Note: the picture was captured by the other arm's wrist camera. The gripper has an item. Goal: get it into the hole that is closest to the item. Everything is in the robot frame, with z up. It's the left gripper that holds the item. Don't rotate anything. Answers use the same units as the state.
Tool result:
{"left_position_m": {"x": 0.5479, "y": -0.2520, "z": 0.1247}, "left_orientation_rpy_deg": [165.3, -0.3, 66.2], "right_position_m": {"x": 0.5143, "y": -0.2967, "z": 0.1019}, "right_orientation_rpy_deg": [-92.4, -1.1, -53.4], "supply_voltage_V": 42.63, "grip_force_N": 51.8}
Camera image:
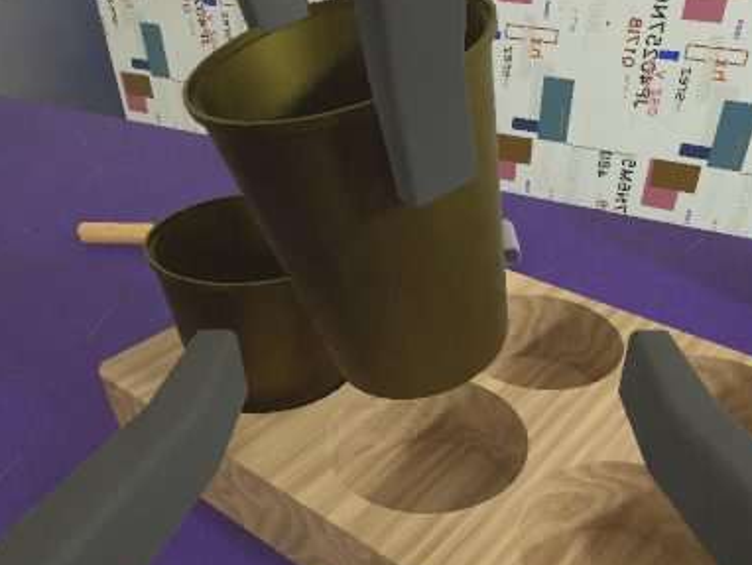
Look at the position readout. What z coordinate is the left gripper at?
0.1247 m
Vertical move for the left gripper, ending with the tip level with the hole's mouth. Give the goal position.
{"x": 0.5479, "y": -0.2520, "z": 0.0898}
